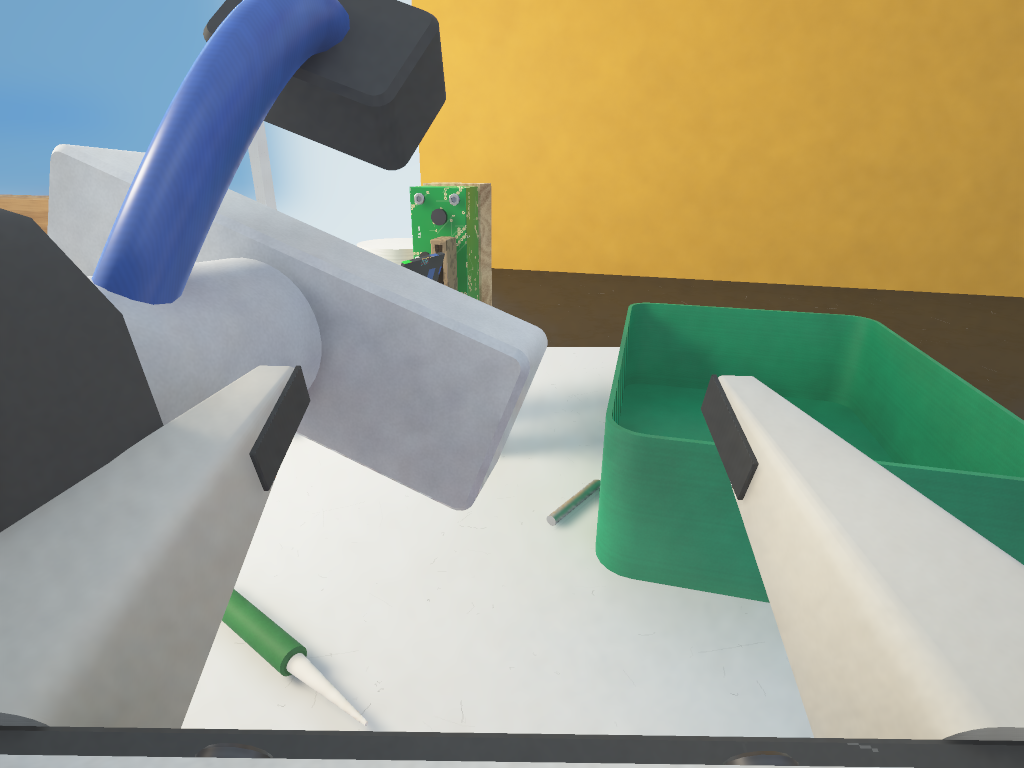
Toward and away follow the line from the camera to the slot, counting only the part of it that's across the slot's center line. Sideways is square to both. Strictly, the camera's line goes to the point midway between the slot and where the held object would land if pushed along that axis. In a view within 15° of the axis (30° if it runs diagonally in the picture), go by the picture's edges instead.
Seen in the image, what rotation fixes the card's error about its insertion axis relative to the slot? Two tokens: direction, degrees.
anticlockwise 20
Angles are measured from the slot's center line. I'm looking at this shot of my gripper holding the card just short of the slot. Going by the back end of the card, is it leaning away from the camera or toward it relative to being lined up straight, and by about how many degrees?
Away from the camera, 10°
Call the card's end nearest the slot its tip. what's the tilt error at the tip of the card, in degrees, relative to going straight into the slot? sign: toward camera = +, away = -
+10°
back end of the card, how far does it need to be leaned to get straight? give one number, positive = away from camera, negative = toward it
-10°
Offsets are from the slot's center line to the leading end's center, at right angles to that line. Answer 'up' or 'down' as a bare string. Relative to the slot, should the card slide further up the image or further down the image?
up
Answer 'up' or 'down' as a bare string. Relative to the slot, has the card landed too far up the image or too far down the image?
down
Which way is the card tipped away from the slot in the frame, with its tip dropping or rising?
dropping
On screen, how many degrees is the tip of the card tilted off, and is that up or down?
5°, down
